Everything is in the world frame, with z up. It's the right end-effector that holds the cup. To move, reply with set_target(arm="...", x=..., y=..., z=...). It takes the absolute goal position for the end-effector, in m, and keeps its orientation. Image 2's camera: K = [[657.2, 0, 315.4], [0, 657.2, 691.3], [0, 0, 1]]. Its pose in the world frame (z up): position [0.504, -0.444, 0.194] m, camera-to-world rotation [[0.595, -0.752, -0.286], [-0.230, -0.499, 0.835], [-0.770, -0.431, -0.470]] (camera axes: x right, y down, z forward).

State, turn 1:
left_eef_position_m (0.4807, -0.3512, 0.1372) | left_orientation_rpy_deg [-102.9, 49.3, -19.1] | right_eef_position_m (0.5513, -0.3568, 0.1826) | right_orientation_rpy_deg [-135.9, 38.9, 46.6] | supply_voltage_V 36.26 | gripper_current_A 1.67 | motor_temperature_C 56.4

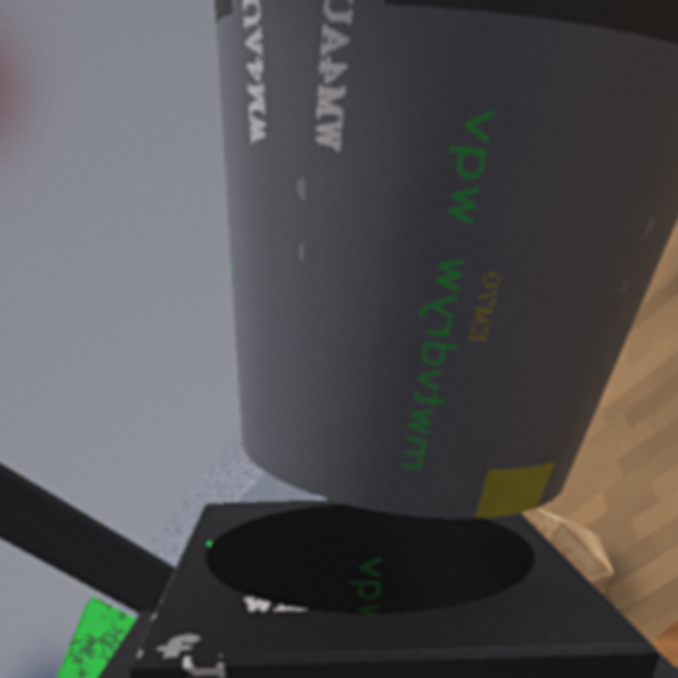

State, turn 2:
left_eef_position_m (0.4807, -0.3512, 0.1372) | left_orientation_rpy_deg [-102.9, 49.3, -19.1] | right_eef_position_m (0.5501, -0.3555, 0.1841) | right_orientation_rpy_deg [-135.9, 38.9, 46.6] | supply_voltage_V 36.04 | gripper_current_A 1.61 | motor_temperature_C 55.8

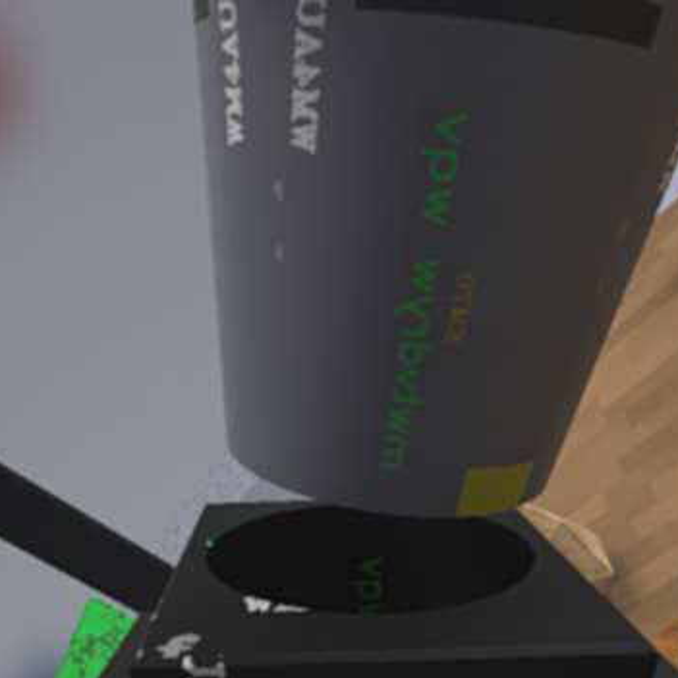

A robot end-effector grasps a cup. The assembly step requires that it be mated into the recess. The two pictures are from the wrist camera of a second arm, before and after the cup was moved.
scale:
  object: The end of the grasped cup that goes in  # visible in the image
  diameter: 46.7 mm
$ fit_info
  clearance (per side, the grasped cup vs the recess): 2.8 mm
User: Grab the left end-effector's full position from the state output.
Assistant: (0.4807, -0.3512, 0.1372)

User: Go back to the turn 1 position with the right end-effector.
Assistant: set_target(arm="right", x=0.5513, y=-0.3568, z=0.1826)

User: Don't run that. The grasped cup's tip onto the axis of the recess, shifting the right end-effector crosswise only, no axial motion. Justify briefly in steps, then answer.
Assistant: Now at (0.5501, -0.3555, 0.1841)
Move by (-0.0012, 0.0028, 0.0014)
x: 0.5501 - 0.0012 = 0.5489
y: -0.3555 + 0.0028 = -0.3527
z: 0.1841 + 0.0014 = 0.1855
So: set_target(arm="right", x=0.5489, y=-0.3527, z=0.1855)
